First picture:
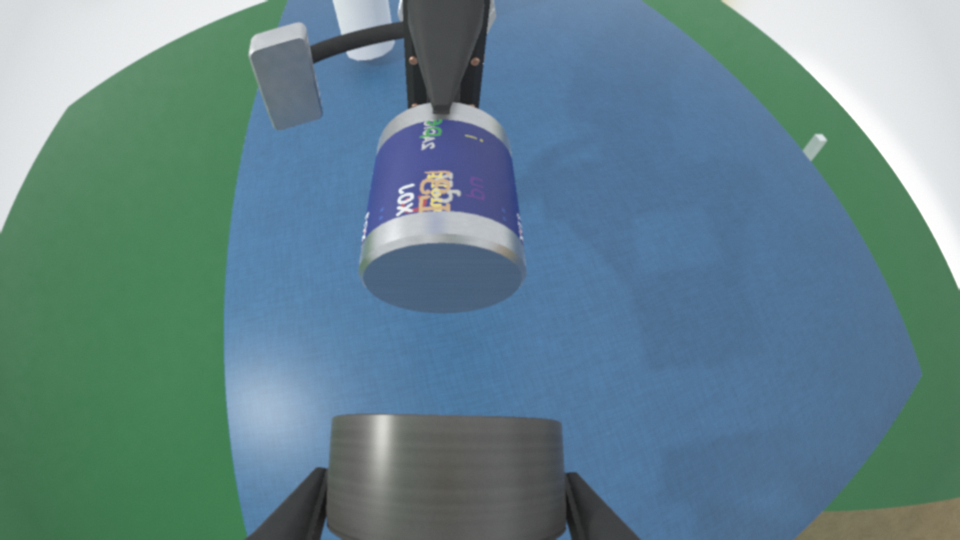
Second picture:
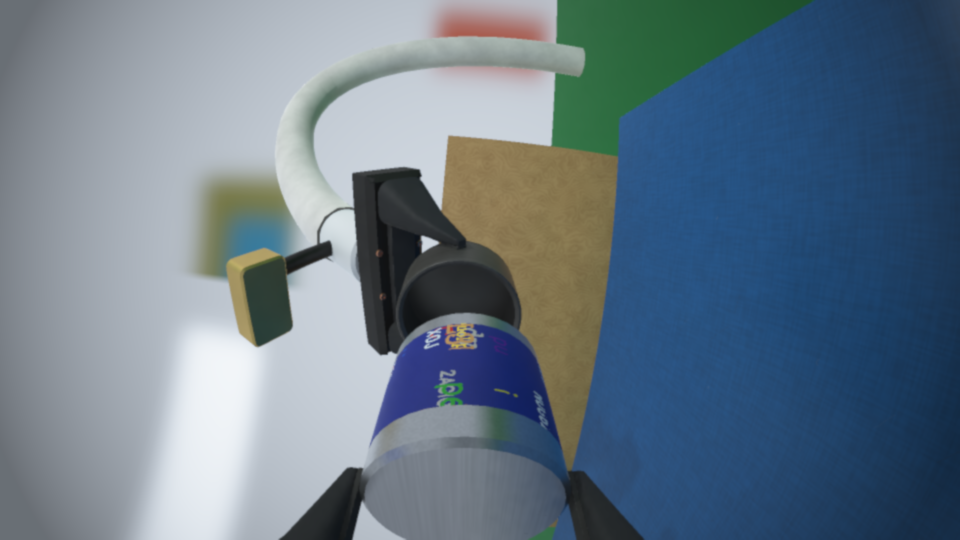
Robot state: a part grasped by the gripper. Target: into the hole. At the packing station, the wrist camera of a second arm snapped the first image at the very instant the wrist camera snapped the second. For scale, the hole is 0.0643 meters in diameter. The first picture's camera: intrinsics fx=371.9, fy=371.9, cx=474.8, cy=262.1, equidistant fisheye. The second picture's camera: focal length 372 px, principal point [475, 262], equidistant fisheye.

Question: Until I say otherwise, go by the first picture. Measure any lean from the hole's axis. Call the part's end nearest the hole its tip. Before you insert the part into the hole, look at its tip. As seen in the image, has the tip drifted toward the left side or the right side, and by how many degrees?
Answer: The right side, 2 degrees
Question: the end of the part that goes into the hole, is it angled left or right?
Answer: right
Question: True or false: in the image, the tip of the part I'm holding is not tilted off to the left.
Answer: True
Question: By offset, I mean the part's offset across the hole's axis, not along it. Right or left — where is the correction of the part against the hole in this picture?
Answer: Right
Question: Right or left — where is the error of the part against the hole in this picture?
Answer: Left
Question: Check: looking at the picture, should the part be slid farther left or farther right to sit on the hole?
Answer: Farther right
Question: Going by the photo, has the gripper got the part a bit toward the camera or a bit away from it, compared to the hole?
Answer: A bit away from the camera, 4 mm.
